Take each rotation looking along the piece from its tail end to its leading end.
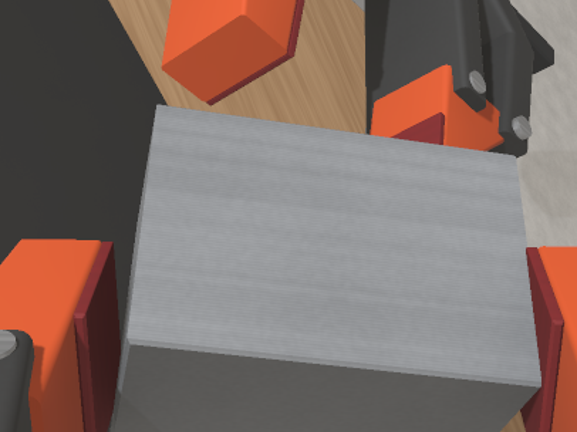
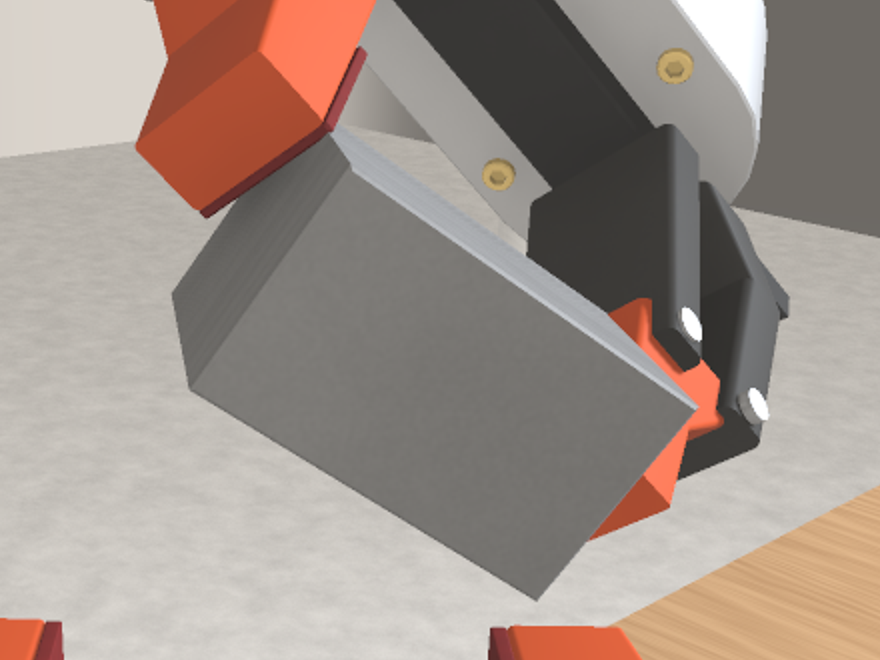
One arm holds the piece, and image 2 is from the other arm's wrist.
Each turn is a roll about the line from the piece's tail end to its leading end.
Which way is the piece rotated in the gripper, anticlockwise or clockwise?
clockwise
